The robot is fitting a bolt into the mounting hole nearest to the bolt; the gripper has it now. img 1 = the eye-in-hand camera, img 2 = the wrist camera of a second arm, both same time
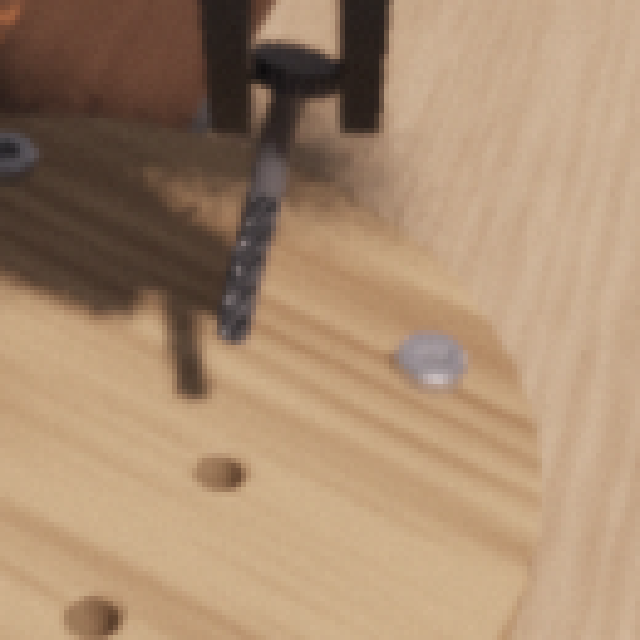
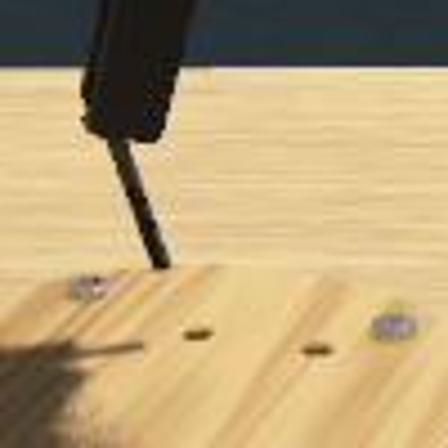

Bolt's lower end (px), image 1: (231, 336)
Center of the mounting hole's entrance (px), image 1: (219, 468)
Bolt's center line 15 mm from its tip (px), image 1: (271, 168)
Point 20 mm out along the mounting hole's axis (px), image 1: (240, 287)
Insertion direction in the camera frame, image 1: [-0.10, 0.81, 0.58]
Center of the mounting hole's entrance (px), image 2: (196, 333)
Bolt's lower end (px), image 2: (163, 268)
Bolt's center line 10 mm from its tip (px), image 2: (139, 204)
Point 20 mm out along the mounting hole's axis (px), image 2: (192, 202)
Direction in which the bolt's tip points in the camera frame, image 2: [0.35, 0.89, 0.29]
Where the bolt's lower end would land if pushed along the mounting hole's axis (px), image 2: (165, 335)
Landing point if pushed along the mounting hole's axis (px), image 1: (220, 428)
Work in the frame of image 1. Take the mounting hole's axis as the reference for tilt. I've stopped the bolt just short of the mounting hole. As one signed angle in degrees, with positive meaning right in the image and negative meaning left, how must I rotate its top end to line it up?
-6°
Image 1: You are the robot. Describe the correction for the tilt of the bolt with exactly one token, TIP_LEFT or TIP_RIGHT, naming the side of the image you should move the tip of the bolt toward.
TIP_RIGHT
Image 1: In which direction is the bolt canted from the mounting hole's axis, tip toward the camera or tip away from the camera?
Toward
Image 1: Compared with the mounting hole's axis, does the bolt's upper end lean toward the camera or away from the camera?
Away
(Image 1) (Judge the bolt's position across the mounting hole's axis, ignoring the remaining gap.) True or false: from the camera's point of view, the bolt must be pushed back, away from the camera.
False
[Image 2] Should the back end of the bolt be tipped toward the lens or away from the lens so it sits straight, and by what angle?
Toward the lens, 5°
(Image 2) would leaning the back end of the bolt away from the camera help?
no
